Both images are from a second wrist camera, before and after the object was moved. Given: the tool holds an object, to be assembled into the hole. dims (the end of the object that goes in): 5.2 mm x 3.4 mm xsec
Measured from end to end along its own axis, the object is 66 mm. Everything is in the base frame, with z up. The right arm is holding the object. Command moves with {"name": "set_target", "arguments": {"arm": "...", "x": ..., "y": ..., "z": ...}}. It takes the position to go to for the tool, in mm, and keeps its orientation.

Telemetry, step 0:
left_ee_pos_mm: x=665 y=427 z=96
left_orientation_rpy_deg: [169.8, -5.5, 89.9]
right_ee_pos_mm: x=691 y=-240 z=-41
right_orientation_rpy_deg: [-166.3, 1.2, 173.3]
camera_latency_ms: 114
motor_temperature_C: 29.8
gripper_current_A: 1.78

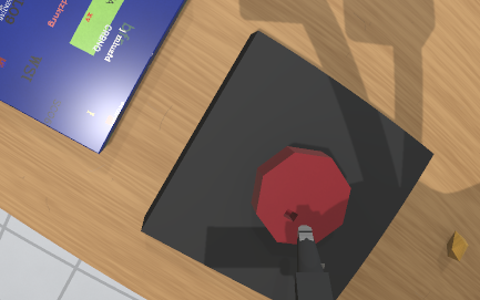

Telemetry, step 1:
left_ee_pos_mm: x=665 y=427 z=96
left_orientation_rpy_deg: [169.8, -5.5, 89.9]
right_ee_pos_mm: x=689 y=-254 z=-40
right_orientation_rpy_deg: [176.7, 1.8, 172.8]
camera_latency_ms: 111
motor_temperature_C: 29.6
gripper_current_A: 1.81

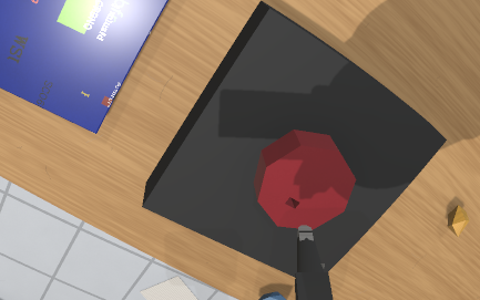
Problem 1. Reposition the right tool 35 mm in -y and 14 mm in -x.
{"name": "set_target", "arguments": {"arm": "right", "x": 675, "y": -289, "z": -40}}

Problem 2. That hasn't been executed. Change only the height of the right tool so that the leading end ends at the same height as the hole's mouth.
{"name": "set_target", "arguments": {"arm": "right", "x": 689, "y": -254, "z": -59}}
